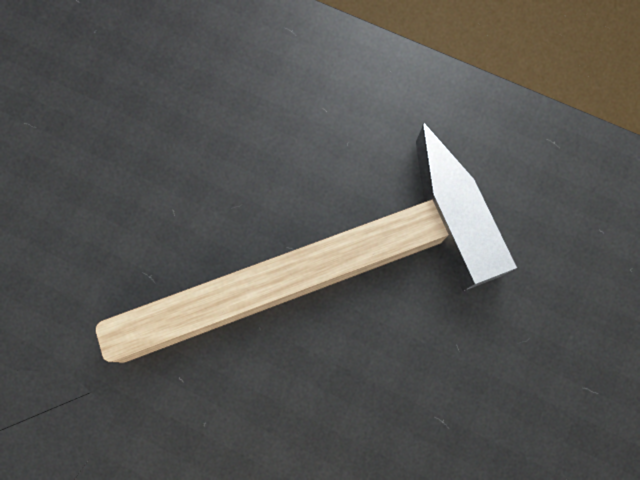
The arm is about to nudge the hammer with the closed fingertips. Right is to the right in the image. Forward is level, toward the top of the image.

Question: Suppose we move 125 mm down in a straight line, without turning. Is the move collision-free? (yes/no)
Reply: yes
